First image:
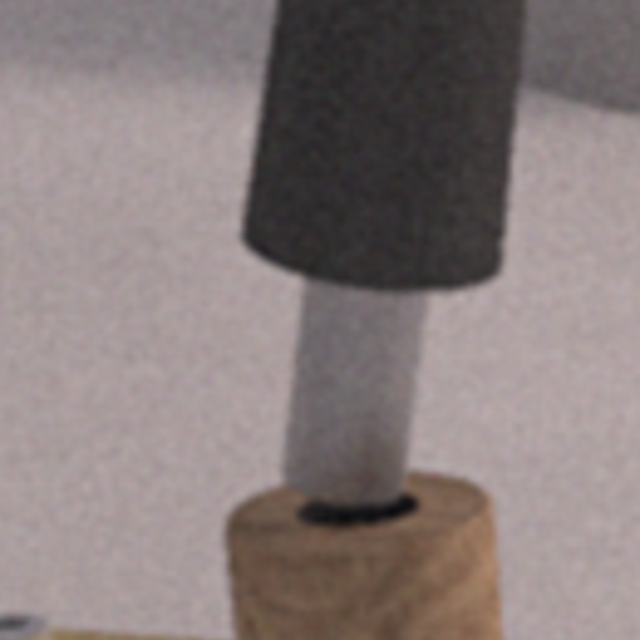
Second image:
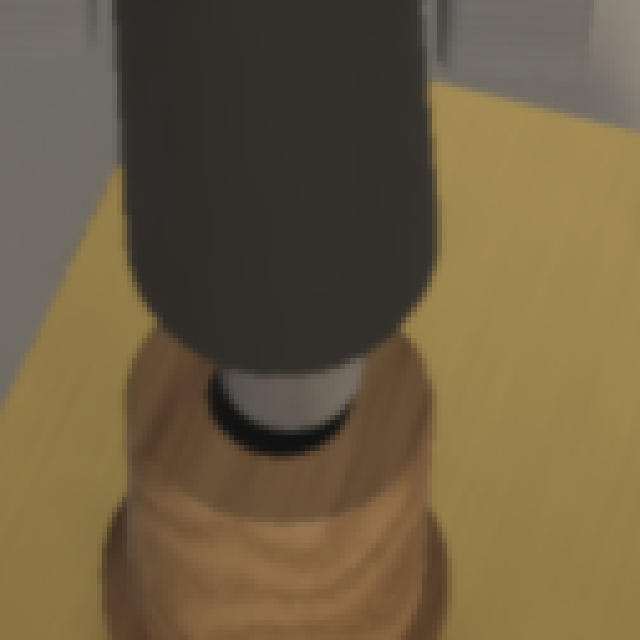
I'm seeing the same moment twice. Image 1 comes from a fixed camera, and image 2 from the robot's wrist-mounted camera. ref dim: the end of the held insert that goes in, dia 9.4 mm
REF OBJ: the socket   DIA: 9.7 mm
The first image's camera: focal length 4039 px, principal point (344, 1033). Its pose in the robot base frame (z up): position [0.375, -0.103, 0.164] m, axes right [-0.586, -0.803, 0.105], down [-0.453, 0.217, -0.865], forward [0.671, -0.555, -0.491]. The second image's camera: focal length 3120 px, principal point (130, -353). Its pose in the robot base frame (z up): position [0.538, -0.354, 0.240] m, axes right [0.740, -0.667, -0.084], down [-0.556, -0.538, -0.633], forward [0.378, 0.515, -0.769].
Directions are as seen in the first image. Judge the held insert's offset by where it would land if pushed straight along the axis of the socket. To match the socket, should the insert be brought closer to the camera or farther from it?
Closer

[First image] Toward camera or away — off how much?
0.9 mm away from the camera.

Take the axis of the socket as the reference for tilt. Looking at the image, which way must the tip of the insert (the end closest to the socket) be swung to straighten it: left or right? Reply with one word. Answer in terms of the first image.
right

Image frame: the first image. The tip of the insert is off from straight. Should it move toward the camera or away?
toward
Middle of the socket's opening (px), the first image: (358, 508)
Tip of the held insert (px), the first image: (342, 482)
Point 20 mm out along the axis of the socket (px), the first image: (336, 245)
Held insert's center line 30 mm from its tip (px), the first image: (391, 90)
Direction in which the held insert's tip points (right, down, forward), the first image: [-0.12, 0.87, 0.48]
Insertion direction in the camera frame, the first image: [0.08, 0.91, 0.41]
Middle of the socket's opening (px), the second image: (279, 396)
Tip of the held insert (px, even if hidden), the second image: (291, 365)
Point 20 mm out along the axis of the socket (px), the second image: (284, 193)
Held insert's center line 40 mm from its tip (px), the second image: (268, 40)
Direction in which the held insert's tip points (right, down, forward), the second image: [0.07, 0.63, 0.78]
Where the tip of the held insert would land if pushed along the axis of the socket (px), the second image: (290, 382)
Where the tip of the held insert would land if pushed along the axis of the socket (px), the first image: (344, 506)

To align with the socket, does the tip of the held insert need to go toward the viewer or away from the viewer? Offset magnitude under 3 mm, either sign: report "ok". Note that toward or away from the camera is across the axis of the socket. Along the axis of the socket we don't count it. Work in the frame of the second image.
ok
